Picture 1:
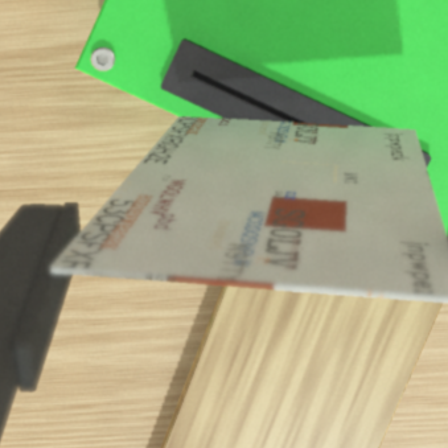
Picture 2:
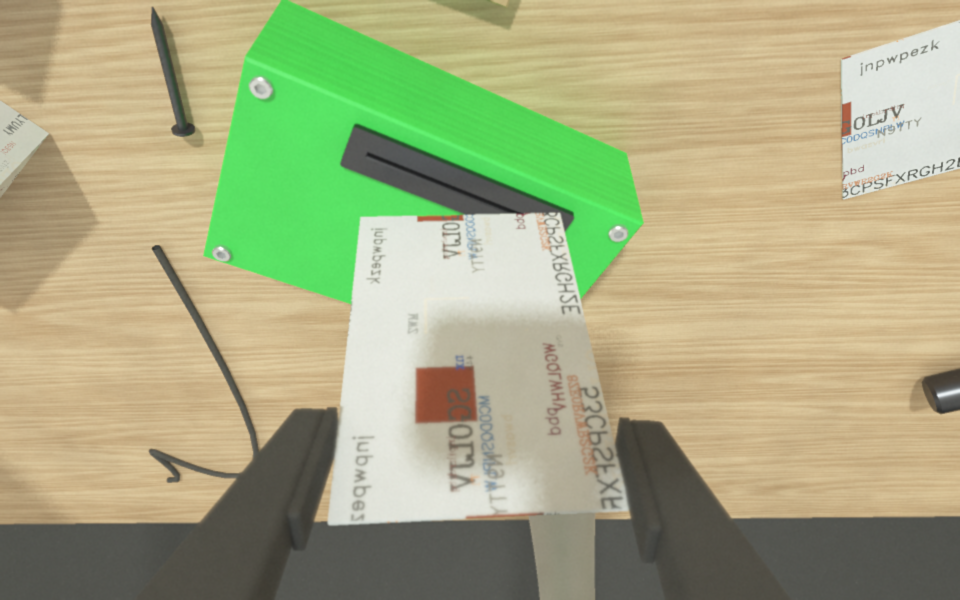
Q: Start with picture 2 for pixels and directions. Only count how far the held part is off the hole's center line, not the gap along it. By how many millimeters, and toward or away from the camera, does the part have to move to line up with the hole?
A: 1.8 mm toward the camera.
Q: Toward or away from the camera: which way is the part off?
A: Away from the camera
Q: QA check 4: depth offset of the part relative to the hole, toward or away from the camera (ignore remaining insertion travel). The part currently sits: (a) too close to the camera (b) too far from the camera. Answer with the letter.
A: b
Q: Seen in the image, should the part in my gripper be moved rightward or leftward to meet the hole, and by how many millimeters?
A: Leftward, 0.6 mm
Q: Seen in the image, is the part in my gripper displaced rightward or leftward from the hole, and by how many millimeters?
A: Rightward, 0.6 mm
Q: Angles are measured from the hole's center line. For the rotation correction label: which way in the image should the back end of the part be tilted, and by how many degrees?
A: Left, 5°
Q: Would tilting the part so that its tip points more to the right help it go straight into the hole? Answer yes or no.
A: yes
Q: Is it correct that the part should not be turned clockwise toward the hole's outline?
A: No
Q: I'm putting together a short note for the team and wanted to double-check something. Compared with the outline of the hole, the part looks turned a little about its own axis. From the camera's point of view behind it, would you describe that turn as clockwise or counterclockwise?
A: Counterclockwise
